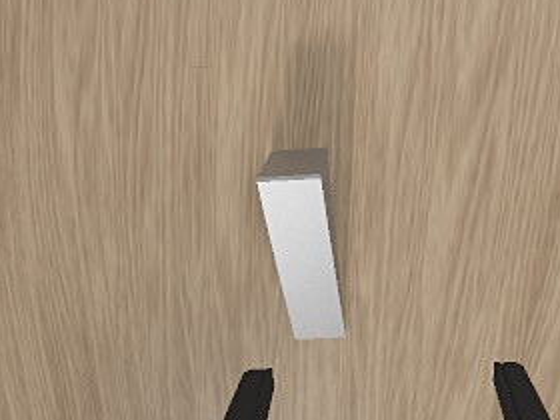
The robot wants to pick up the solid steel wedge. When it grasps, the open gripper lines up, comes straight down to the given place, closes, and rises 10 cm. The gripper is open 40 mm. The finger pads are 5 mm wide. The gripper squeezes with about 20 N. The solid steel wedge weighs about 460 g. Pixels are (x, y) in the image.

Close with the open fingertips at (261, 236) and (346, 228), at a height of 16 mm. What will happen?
It's held firmly, and lifts cleanly.
